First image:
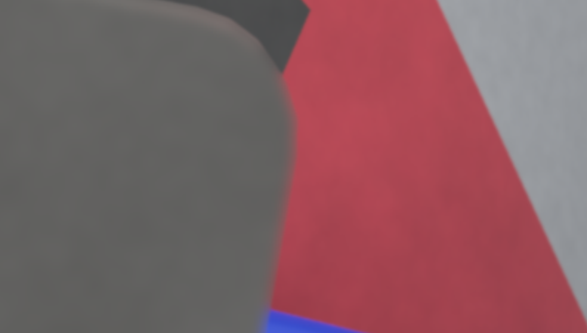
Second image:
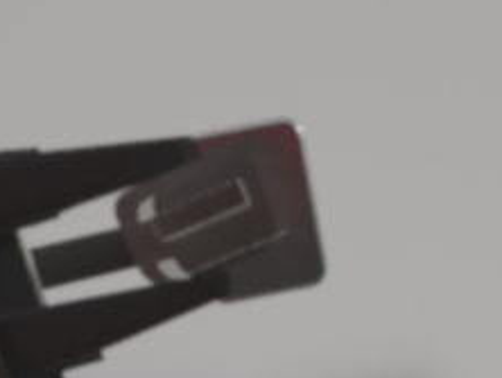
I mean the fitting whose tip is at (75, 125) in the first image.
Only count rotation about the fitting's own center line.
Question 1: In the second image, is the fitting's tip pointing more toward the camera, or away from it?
toward
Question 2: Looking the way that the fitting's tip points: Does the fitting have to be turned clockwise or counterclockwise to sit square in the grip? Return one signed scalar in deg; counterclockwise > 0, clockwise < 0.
10
